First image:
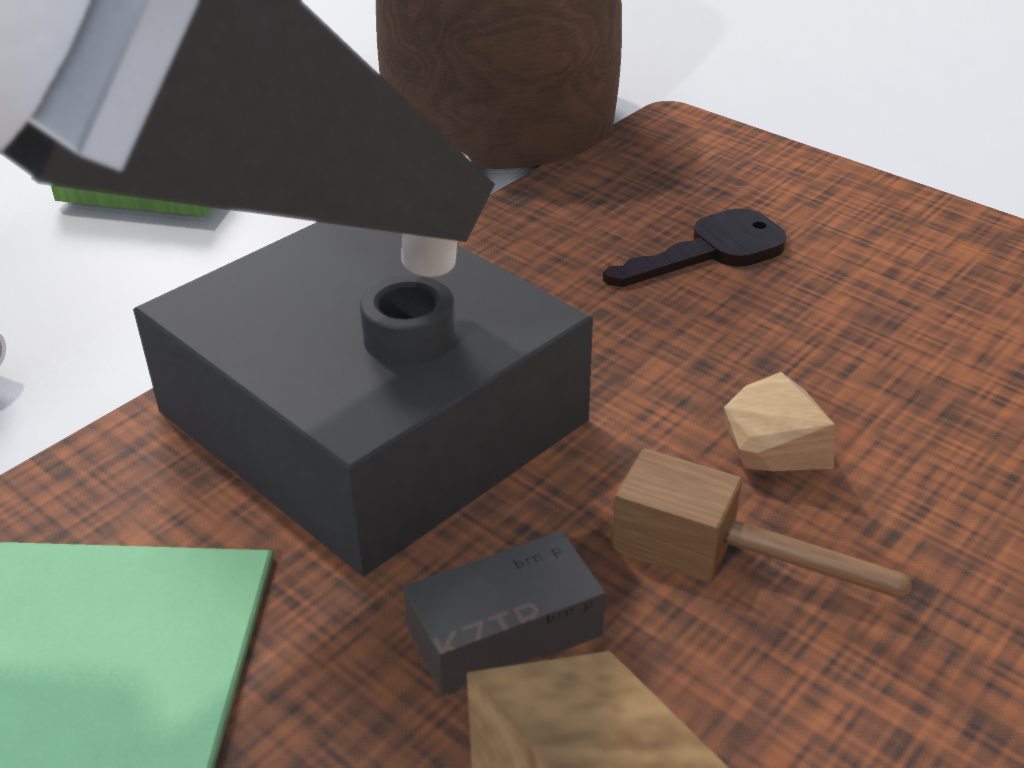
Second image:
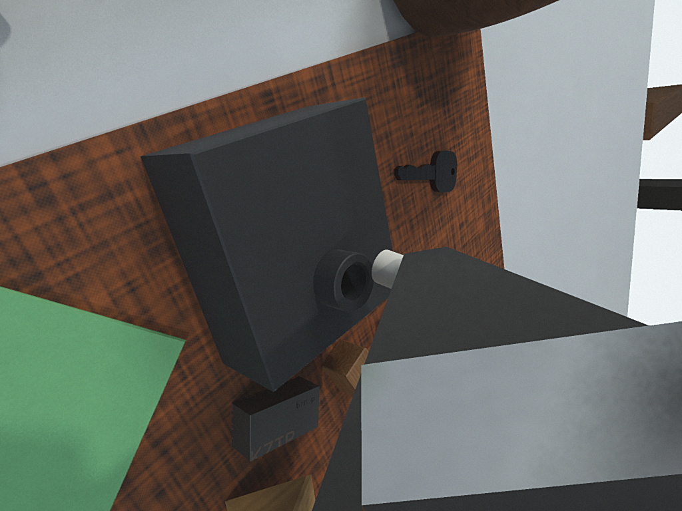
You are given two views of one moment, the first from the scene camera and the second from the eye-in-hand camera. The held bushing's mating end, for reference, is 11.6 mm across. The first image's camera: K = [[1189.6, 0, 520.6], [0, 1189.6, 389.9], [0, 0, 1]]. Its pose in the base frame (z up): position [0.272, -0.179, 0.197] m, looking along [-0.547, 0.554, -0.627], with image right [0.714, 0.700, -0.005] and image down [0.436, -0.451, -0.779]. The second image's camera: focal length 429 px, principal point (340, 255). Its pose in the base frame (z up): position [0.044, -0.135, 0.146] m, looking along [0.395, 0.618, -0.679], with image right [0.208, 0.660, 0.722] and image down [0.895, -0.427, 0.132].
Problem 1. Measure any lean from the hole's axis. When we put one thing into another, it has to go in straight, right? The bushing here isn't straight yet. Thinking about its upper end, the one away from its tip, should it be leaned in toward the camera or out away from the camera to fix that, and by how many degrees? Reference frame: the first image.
Out away from the camera, 8.2 degrees.

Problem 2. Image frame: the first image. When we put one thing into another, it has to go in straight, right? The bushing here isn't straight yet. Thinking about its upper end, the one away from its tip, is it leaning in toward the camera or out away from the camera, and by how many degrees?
In toward the camera, 8.2 degrees.

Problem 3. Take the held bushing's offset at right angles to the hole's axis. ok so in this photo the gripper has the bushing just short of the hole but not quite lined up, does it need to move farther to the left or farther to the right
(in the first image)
farther to the left

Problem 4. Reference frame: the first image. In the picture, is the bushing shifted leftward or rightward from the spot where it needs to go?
It's shifted rightward.

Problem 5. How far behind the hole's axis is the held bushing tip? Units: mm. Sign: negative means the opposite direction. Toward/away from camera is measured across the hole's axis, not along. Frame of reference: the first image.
7.6

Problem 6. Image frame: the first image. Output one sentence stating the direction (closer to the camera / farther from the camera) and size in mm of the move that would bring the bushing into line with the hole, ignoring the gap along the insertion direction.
Move it 7.6 mm closer to the camera.
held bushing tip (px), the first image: (428, 258)
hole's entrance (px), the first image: (406, 300)
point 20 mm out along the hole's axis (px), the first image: (400, 217)
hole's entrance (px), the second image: (355, 282)
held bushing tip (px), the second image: (382, 266)
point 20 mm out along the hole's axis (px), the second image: (405, 294)
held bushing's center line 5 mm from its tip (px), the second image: (394, 271)
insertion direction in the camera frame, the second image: [-0.72, -0.13, 0.68]
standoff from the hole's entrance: 5.1 mm
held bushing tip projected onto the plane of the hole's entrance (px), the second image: (370, 264)
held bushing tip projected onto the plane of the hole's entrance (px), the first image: (429, 278)

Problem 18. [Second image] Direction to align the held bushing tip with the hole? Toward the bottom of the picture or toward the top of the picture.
down

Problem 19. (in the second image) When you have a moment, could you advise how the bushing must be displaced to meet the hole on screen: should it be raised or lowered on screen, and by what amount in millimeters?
Lowered, 7.2 mm
